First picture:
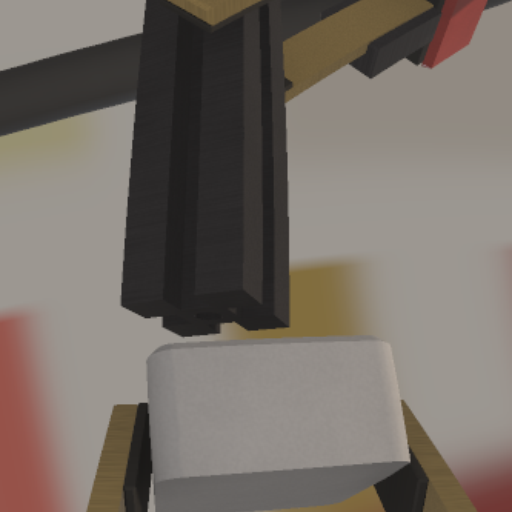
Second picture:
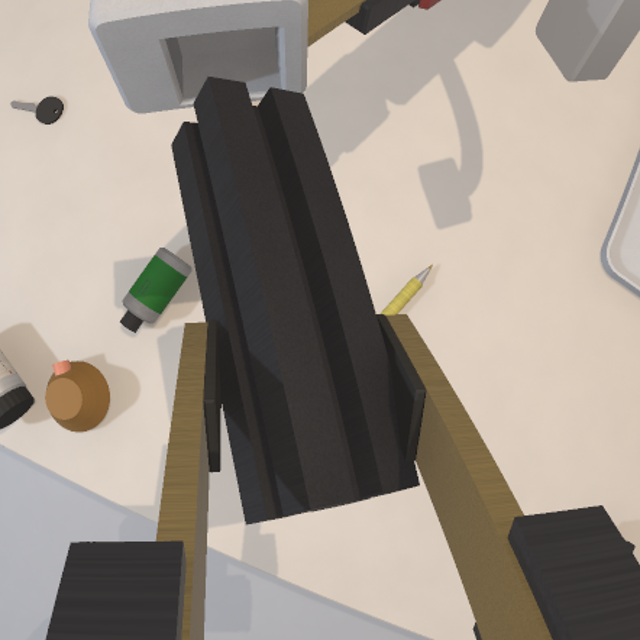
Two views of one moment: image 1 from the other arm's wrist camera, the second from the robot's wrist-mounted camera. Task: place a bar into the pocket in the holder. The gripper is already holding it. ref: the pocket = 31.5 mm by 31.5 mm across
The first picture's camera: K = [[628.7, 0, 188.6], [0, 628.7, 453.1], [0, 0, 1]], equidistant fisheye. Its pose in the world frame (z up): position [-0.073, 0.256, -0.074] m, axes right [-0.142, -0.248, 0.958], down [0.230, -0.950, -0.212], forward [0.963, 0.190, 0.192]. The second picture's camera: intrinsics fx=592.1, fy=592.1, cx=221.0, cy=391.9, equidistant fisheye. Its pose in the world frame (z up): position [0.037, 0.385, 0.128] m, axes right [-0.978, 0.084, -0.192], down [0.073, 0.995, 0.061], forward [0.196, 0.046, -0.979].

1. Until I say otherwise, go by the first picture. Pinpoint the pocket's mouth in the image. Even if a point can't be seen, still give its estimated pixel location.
(239, 376)
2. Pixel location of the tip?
(208, 316)
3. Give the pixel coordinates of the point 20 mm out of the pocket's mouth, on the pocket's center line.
(230, 299)
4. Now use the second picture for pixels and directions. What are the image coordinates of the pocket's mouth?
(227, 68)
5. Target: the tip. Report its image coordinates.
(235, 118)
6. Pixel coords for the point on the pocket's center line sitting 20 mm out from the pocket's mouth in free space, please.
(231, 122)
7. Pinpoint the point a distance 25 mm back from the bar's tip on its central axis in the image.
(254, 186)
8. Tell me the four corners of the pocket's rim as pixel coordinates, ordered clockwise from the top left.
(164, 41), (279, 29), (281, 93), (183, 102)
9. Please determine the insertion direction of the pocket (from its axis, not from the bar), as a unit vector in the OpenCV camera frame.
[-0.05, -0.99, 0.12]
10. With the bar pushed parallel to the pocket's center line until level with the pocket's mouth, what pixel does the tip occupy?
(232, 78)
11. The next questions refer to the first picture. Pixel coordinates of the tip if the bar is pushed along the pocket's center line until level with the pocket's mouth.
(214, 376)
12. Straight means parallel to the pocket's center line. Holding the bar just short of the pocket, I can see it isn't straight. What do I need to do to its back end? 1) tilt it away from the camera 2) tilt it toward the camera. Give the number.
1
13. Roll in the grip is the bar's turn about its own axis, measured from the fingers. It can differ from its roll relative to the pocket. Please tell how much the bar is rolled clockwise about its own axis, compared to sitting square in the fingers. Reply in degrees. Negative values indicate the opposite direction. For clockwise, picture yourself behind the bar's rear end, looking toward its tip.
25.9
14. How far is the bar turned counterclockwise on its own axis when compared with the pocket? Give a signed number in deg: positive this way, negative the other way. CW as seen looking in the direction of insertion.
-30.5
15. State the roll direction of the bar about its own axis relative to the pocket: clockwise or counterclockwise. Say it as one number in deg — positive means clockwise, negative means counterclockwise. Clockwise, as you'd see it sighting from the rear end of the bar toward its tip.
30.5
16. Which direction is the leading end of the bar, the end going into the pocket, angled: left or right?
left
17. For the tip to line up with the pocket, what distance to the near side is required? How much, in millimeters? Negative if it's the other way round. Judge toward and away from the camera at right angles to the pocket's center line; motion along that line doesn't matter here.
-1.9
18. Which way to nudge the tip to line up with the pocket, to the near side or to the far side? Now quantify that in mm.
1.9 mm to the far side
